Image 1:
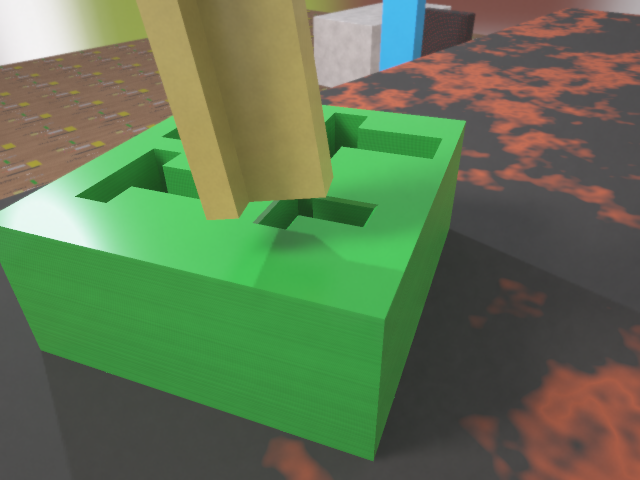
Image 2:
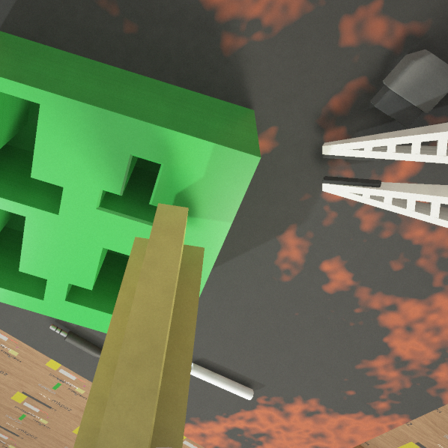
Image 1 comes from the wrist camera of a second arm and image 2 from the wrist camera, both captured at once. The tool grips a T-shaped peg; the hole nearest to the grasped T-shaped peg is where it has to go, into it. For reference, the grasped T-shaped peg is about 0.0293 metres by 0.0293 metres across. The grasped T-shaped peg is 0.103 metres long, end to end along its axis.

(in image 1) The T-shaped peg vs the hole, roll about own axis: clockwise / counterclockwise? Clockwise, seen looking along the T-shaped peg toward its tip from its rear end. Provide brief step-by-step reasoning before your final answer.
Across its tip, its midline runs from (226, 193) to (329, 186)
Matched to the hole, that would run from (230, 189) to (327, 191)
So it's rolled about 11° counterclockwise
Final answer: counterclockwise

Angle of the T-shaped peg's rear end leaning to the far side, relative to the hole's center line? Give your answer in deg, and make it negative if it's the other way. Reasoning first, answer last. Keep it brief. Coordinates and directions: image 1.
If it were straight, the T-shaped peg would be seen about 63° from end-on
It's seen about 66° from end-on
Its rear end leans 66 - 63 = 3° to the far side, so its tip points to the near side
Final answer: 3

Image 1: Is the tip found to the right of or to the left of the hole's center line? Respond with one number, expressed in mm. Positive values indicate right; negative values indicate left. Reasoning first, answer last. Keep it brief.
Tip at (276, 190), hole at (322, 206)
Gap along the axis ≈ 13.4 mm
Pushed straight in, it lands at (279, 232)
Its miss has a component of 43.5 px left
Scale that way ≈ 3.38 px/mm
Offset = 43.5 / 3.38 = 12.9 mm
Final answer: -12.9

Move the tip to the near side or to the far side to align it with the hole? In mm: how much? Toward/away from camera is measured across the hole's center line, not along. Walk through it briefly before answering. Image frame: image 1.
Image 1: tip at (276, 190), hole at (322, 206)
Image 2: tip at (170, 232), hole at (138, 190)
Let g be the gap along the axis, d the offset away from image 1's camera, and s the offset to the right in image 1
s ≈ -12.8 mm
In image 1 it looks 4.6 mm out along the axis: 0.87 g + 0.49 d + 0.02 s = 4.6
In image 2 it looks 18.3 mm across the axis (right is positive): -0.89 d - 0.46 s = 18.3
Solving: g = 13.4 mm, d = -13.9 mm
Final answer: far side, 13.9 mm

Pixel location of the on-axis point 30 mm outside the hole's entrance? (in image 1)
(321, 111)

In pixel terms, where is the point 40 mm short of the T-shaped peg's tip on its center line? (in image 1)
(240, 31)

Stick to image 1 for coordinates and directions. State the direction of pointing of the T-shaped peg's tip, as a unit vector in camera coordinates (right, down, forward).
[0.16, 0.84, 0.52]

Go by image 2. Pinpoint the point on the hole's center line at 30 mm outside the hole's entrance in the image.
(122, 232)

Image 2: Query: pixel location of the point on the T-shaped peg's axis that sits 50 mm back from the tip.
(147, 344)

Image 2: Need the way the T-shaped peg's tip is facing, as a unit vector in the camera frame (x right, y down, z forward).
[0.15, -0.61, 0.78]

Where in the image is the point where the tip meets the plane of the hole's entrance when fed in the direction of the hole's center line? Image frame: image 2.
(174, 213)
